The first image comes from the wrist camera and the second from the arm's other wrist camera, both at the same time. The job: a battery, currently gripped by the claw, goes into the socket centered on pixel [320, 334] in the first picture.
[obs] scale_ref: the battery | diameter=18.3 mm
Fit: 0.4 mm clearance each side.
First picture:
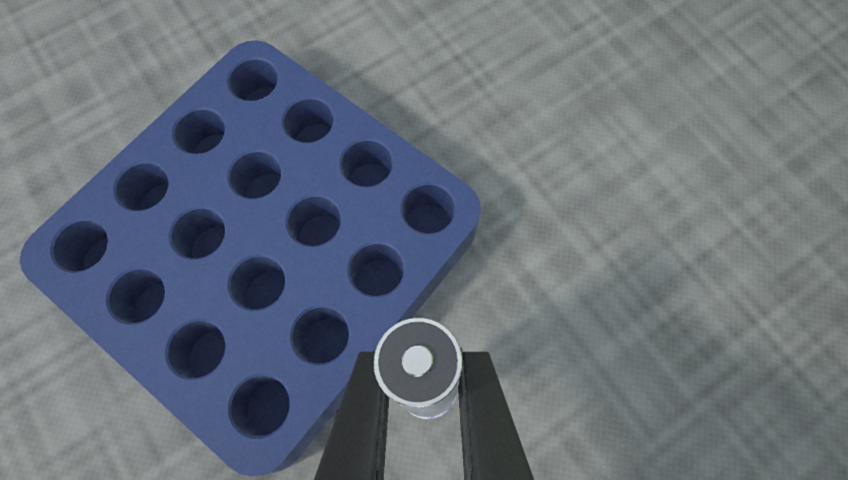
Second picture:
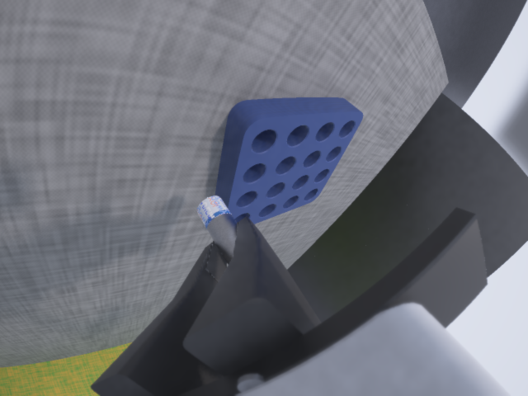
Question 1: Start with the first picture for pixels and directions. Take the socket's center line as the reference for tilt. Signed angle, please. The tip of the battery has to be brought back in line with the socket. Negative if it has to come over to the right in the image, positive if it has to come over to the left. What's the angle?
2°
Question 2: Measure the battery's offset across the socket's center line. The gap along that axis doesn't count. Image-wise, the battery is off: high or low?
Low
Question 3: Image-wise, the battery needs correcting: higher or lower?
Higher
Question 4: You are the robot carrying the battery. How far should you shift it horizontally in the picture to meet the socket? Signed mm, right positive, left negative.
-36.1 mm
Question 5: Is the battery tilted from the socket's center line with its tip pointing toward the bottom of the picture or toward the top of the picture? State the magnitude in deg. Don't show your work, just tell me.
0°
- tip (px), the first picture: (427,388)
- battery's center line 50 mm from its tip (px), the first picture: (420,369)
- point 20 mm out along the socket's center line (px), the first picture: (309,323)
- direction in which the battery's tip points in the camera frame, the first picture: [0.04, 0.33, 0.94]
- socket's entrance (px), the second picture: (255,174)
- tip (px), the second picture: (209,205)
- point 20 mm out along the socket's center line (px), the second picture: (269,193)
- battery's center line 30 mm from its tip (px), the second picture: (231,240)
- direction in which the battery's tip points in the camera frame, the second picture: [-0.55, -0.70, 0.46]
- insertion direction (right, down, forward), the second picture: [-0.52, -0.72, 0.46]
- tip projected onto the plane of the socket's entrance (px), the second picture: (203,195)
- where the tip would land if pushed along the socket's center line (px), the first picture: (427,390)
